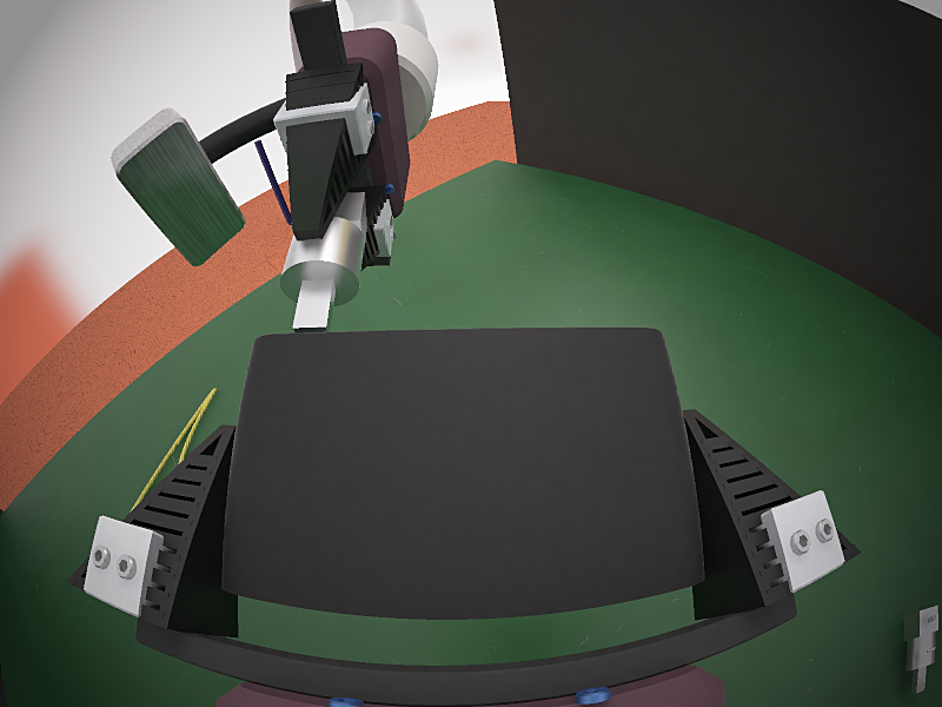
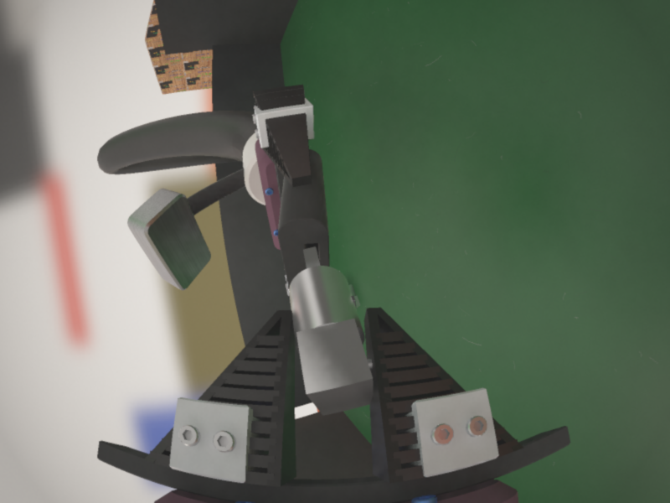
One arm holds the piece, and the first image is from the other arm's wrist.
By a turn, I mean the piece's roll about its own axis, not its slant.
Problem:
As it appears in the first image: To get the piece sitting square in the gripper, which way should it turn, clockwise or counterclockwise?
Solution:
Counterclockwise
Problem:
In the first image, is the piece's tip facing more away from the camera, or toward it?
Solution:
Toward
